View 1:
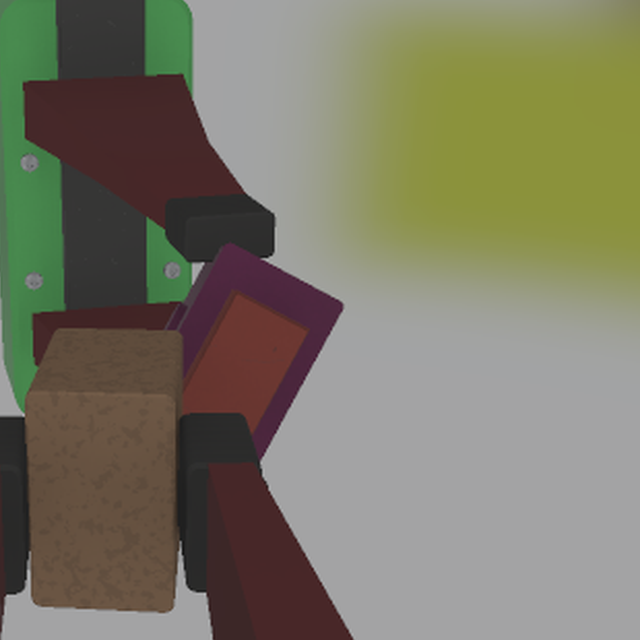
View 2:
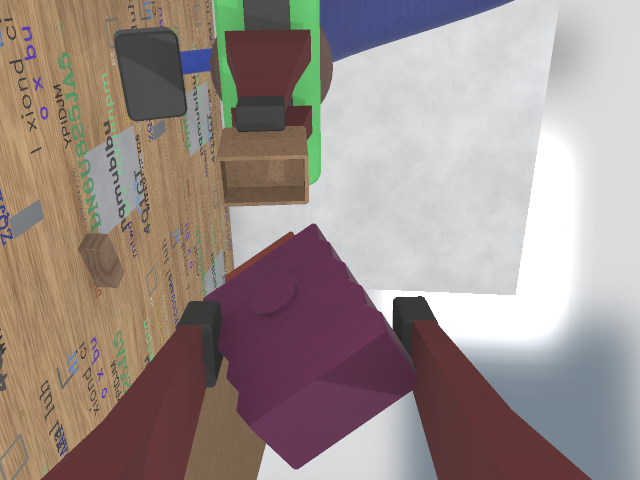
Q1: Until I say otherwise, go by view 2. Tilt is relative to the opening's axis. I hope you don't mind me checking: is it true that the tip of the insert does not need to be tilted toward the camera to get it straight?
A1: No
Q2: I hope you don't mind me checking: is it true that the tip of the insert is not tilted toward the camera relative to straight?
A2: Yes
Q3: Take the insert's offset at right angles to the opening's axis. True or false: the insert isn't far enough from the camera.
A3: False
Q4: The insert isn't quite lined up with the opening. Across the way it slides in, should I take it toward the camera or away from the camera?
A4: toward
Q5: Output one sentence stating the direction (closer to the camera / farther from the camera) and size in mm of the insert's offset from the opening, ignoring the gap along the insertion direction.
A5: The insert is 17 mm farther from the camera.
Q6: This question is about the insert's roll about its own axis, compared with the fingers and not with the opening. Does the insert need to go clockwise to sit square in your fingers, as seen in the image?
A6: Yes
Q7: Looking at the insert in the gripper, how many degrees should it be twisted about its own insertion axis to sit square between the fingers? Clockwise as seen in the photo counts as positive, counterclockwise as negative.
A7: 28.7°
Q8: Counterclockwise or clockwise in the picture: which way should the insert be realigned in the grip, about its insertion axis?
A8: clockwise
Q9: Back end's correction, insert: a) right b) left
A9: b
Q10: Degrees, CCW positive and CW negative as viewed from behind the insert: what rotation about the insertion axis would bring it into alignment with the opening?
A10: -27.9°
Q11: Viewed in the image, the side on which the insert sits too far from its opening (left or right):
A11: Right
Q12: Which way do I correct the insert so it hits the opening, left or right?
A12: left
